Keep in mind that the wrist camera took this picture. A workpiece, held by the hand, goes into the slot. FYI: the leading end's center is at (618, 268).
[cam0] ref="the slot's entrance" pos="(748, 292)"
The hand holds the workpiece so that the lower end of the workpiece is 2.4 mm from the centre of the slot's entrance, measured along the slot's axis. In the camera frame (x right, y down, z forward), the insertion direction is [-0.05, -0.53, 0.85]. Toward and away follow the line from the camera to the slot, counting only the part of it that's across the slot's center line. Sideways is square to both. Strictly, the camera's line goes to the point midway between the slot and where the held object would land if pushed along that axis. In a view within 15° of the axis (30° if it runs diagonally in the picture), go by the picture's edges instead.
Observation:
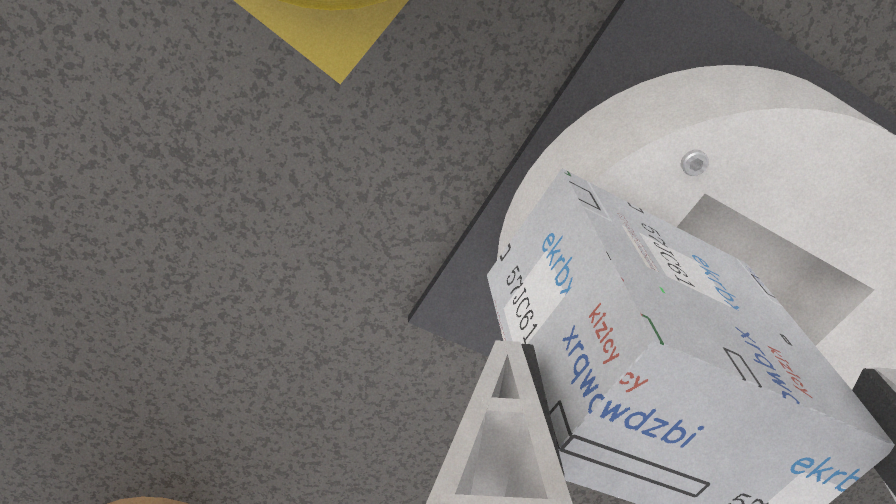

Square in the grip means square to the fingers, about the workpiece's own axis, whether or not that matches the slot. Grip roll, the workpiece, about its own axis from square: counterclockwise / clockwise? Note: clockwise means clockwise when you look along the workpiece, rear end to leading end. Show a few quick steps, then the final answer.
Across its leading end, its midline runs from (581, 315) to (659, 218)
Square in the fingers, that would run from (603, 320) to (635, 211)
So it's rolled about 23° clockwise
Answer: Clockwise
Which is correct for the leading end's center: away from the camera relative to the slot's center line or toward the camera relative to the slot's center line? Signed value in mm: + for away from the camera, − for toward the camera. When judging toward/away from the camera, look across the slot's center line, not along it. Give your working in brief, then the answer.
Leading end at (618, 268), slot at (748, 292)
Gap along the axis ≈ 2.4 mm
Pushed straight in, it lands at (615, 262)
Its miss has a component of 88.9 px toward the camera
Scale that way ≈ 3.63 px/mm
Offset = 88.9 / 3.63 = 24.5 mm
Answer: -24.5
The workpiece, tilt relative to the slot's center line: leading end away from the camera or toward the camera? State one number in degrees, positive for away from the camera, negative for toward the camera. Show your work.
If it were straight, the workpiece would be seen about 37° from end-on
It's seen about 39° from end-on
Its rear end leans 39 - 37 = 2° away from the camera, so its leading end points toward the camera
Answer: -2
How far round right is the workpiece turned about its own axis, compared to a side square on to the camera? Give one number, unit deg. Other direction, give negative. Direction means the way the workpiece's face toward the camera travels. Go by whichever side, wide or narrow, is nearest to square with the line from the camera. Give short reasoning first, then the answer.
Across its leading end, its midline runs from (581, 315) to (659, 218)
Square to the camera, that would run from (560, 298) to (679, 238)
So it's rolled about 30° left
Answer: -30
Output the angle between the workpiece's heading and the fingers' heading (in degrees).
5°
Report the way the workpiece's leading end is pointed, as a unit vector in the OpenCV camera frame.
[-0.10, -0.54, 0.84]
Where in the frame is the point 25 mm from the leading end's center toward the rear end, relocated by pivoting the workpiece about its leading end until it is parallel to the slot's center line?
(654, 345)
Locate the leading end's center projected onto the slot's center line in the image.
(752, 299)
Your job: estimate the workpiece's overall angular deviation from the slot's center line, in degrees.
3°
